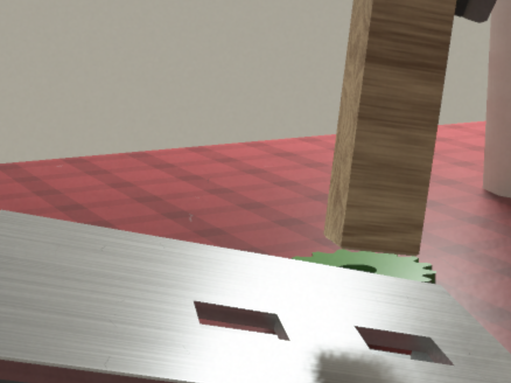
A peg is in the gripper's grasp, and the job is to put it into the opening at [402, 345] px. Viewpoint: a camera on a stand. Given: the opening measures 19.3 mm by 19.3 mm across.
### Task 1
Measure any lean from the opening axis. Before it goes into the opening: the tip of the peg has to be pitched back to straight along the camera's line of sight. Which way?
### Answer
Away from the lens
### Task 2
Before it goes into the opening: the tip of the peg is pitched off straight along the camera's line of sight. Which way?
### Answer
Toward the lens
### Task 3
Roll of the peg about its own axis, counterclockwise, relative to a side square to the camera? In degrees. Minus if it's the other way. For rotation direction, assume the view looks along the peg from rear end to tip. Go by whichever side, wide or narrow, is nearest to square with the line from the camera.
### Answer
+15.5
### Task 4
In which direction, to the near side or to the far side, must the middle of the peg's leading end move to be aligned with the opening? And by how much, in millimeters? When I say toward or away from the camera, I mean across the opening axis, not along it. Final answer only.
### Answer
near side, 12 mm
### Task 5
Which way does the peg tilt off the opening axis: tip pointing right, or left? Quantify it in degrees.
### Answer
right, 5.7°
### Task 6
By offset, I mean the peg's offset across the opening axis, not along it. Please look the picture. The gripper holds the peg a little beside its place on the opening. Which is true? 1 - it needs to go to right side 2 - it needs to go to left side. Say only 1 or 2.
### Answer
1
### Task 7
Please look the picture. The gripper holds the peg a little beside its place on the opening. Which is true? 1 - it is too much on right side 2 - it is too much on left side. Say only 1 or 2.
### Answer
2
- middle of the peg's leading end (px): (369, 246)
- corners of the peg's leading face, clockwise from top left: (326, 237), (395, 244), (415, 256), (342, 249)
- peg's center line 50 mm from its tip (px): (400, 24)
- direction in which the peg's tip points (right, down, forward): [-0.14, 0.97, 0.22]
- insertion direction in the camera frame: [-0.23, 0.93, 0.29]
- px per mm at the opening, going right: 4.4
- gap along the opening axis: 18 mm
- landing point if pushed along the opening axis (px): (352, 318)
